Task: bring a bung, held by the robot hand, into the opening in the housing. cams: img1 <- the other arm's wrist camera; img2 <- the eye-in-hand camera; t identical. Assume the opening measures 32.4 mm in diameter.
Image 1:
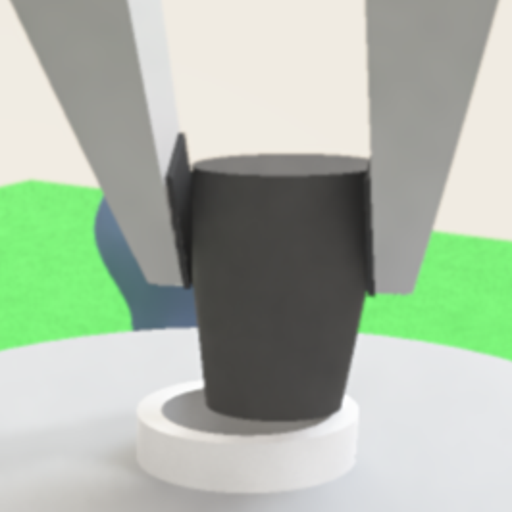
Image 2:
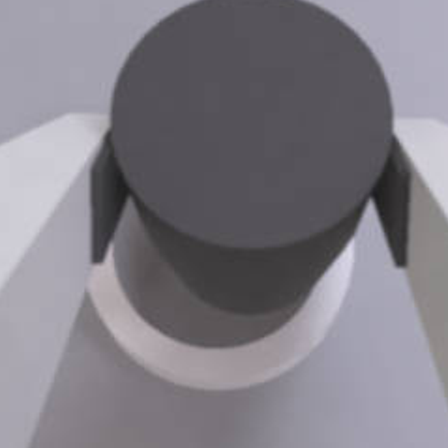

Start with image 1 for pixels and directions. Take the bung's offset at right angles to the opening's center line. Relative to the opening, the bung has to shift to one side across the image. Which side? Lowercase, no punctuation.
left
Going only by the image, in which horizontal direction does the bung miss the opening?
Rightward
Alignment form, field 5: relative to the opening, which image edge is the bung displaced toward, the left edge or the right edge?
Right edge
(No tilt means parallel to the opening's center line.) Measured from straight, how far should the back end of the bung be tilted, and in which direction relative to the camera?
3°, toward the camera
